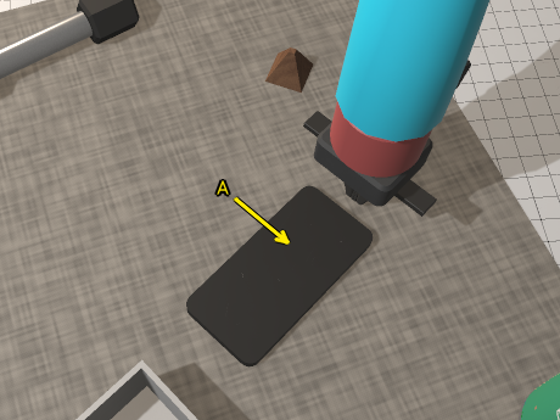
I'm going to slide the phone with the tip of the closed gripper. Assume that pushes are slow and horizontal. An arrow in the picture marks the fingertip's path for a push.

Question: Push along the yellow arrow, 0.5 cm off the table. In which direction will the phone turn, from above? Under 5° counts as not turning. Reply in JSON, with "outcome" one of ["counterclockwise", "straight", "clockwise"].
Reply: {"outcome": "clockwise"}

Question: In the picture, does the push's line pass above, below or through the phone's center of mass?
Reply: Above it

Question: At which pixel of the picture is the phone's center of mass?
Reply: (281, 271)

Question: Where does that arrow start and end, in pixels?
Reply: From (236, 199) to (287, 241)
